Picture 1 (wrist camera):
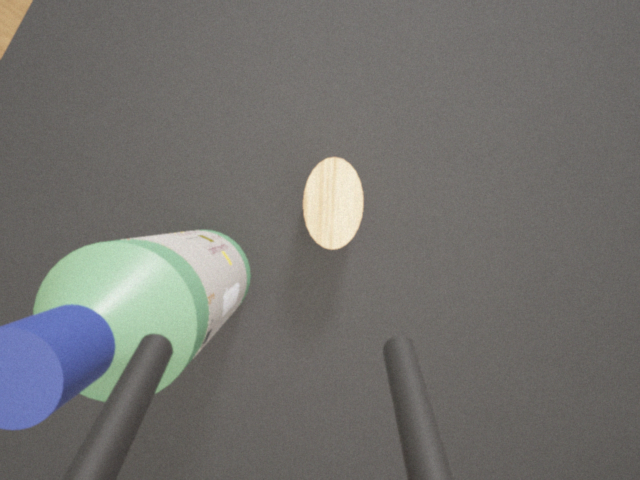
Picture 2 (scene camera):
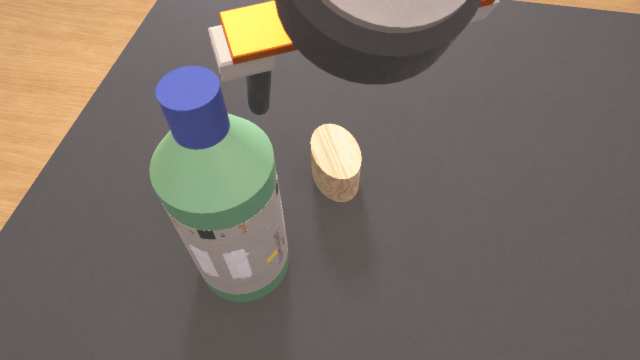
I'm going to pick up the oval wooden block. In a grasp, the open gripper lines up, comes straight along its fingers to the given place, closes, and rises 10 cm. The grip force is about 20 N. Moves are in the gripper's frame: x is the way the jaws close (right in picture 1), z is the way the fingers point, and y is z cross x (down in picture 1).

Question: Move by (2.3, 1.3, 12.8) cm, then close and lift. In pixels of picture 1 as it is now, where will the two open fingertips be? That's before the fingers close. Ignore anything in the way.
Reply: (280, 215) and (387, 216)

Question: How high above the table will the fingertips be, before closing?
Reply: 3.2 cm

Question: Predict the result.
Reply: It slips out of the fingers as they lift.

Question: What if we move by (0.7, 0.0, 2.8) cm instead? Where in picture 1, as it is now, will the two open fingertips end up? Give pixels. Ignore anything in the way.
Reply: (216, 292) and (389, 294)

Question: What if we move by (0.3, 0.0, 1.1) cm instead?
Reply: (192, 321) and (385, 323)
